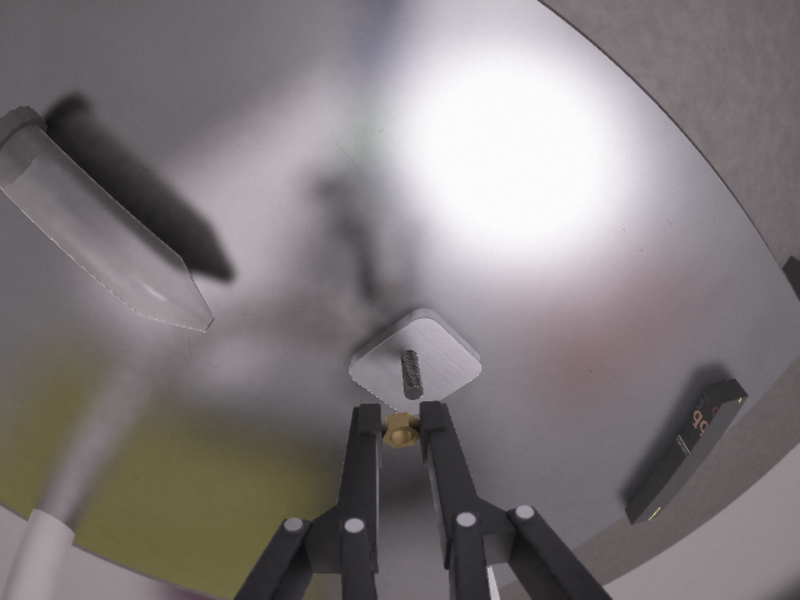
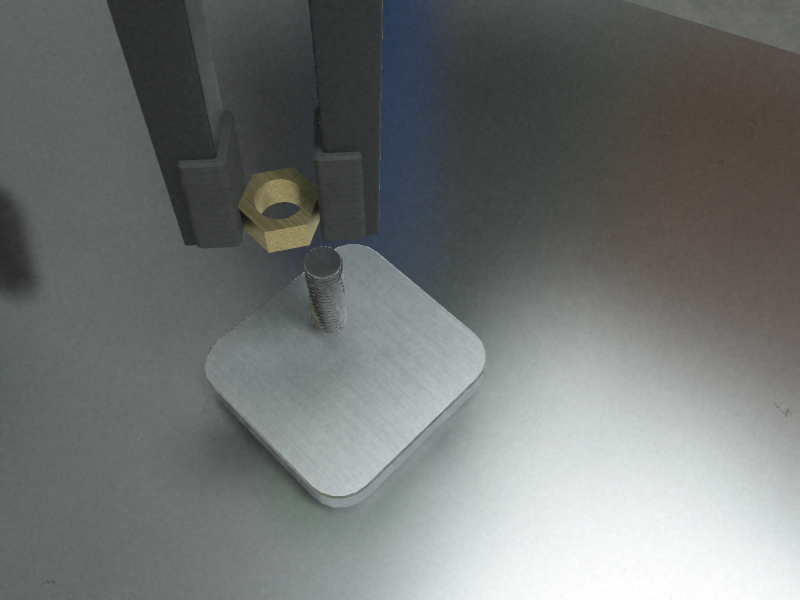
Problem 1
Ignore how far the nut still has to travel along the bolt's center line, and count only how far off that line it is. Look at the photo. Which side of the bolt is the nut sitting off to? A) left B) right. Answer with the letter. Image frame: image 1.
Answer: A
